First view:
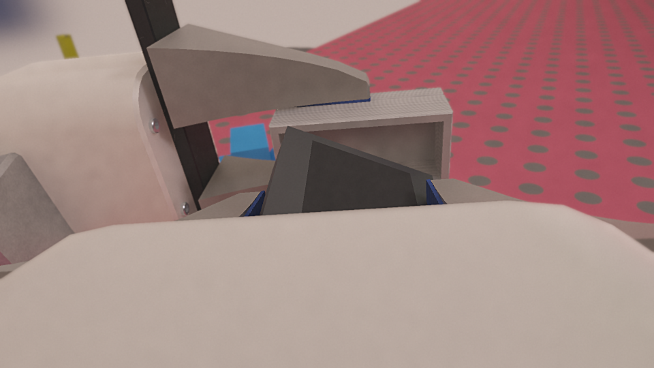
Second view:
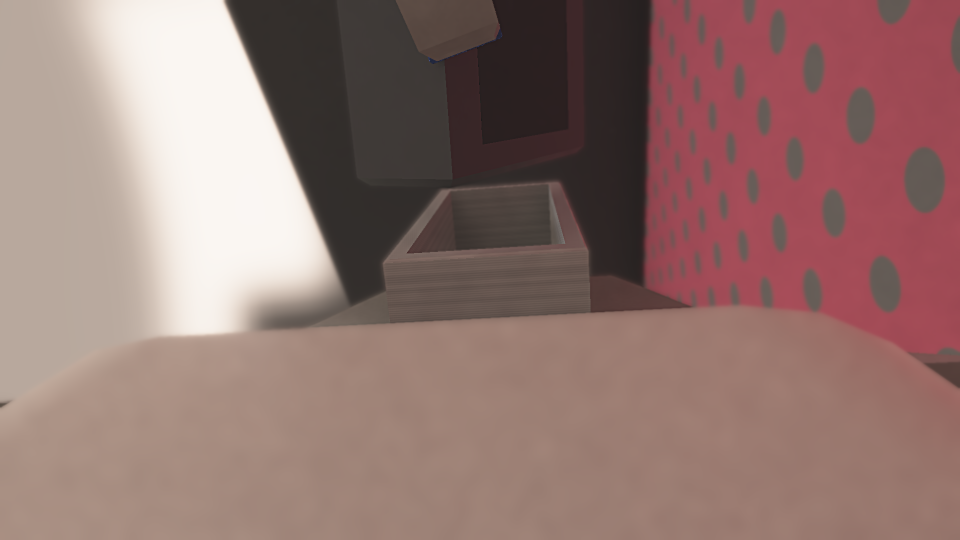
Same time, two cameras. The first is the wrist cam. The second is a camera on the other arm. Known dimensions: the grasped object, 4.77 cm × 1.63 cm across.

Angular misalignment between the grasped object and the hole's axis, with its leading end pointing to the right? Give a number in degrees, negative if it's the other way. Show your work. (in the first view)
Leading end at (351, 169)
20 mm back along its center line: (352, 208)
If it were straight, that would be at (351, 206)
The difference has a component of 1.3 px to the right
At about 3.6 px/mm, that's 1.3 / 3.6 = 0.4 mm
Its back end leans asin(0.4 / 20) = 1° that way, so its leading end points to the left
Answer: -1

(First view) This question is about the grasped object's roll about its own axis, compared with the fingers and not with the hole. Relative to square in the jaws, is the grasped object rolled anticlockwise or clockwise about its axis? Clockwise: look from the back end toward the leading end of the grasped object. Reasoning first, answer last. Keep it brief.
Across its leading end, its midline runs from (284, 147) to (415, 191)
Square in the fingers, that would run from (282, 174) to (423, 164)
So it's rolled about 26° clockwise
Answer: clockwise

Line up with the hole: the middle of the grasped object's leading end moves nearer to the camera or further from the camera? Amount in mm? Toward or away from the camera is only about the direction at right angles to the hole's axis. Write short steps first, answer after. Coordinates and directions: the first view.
The first view: leading end at (351, 169), hole at (361, 157)
The second view: leading end at (488, 167), hole at (493, 210)
Let g be the gap along the axis, d the offset away from the first view's camera, and s the offset to the right in the first view
s ≈ -3.1 mm
In the first view it looks 4.0 mm out along the axis: 0.48 g + 0.87 d + 0.02 s = 4.0
In the second view it looks 7.4 mm out along the axis: 0.98 g - 0.02 d + 0.19 s = 7.4
Solving: g = 8.2 mm, d = 0.2 mm
Answer: nearer, 0.2 mm

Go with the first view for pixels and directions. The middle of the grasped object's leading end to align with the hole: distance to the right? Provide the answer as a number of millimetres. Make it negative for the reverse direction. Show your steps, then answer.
Leading end at (351, 169), hole at (361, 157)
Gap along the axis ≈ 8.1 mm
Pushed straight in, it lands at (352, 157)
Its miss has a component of 9.3 px to the left
Scale that way ≈ 2.99 px/mm
Offset = 9.3 / 2.99 = 3.1 mm
Answer: 3.1

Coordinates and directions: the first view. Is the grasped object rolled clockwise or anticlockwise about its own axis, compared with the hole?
clockwise

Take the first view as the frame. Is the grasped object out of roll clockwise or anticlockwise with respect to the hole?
clockwise

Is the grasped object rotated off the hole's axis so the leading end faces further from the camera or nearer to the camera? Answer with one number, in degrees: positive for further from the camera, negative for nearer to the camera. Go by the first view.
-1
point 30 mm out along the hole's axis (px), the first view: (362, 210)
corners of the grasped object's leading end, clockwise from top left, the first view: (290, 128), (425, 174), (406, 206), (278, 165)
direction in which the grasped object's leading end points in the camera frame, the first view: [0.04, -0.56, 0.83]
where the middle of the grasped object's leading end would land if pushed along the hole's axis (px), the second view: (492, 214)

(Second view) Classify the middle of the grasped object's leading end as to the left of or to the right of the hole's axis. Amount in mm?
left, 0.3 mm
